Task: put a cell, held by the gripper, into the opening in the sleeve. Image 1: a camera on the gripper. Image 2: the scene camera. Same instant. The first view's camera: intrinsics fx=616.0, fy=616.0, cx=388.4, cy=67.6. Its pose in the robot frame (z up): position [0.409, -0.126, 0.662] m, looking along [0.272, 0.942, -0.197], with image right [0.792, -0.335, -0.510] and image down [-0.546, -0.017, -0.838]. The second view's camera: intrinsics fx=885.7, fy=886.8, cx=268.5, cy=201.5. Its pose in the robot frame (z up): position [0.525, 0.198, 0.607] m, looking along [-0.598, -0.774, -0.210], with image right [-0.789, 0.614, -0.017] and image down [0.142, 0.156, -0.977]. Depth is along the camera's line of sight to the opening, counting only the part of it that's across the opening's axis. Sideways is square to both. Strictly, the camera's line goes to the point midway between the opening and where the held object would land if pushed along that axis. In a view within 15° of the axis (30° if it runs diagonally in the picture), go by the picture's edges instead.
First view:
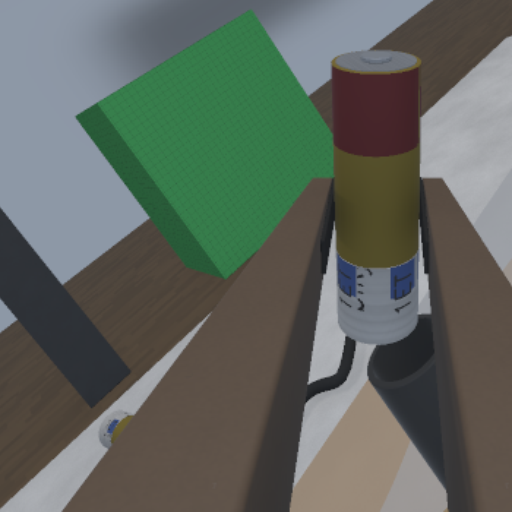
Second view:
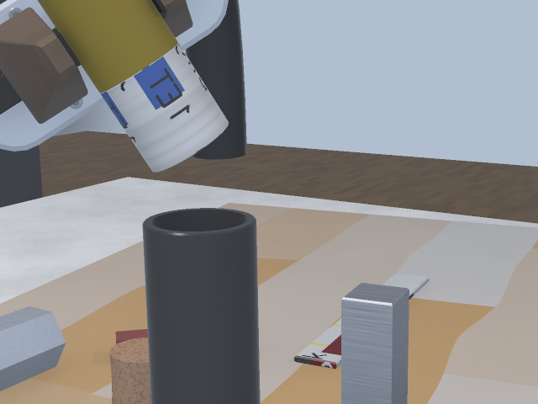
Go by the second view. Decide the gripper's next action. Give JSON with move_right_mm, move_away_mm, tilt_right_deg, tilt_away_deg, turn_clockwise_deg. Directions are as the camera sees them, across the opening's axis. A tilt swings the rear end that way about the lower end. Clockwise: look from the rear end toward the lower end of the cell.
{"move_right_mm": 1.4, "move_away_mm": -5.9, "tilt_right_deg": 31, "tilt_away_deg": 3, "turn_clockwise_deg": 0}
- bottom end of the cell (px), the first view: (377, 318)
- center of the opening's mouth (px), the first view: (406, 348)
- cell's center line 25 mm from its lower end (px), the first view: (377, 233)
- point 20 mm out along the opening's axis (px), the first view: (369, 292)
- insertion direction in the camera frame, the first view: [0.51, 0.84, 0.20]
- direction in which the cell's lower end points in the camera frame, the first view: [0.00, 0.96, 0.27]
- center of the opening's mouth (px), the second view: (199, 219)
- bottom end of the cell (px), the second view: (191, 147)
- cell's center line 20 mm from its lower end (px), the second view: (143, 74)
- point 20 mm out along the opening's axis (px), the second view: (196, 133)
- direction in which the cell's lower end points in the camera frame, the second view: [0.52, 0.81, 0.27]
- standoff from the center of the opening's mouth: 16 mm
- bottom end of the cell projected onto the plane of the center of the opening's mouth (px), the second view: (193, 214)
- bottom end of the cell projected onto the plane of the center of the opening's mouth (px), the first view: (408, 362)
